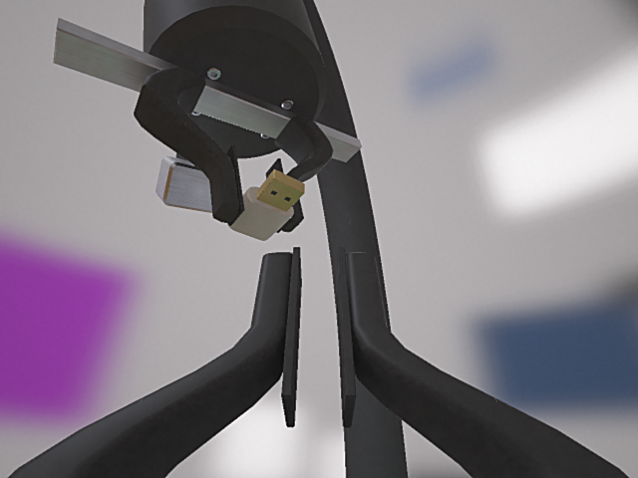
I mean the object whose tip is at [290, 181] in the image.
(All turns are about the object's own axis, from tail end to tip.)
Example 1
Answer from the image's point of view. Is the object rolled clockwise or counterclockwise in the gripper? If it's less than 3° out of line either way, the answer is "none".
Clockwise
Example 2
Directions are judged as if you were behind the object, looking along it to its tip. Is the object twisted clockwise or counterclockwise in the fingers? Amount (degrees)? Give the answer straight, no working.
14° counterclockwise
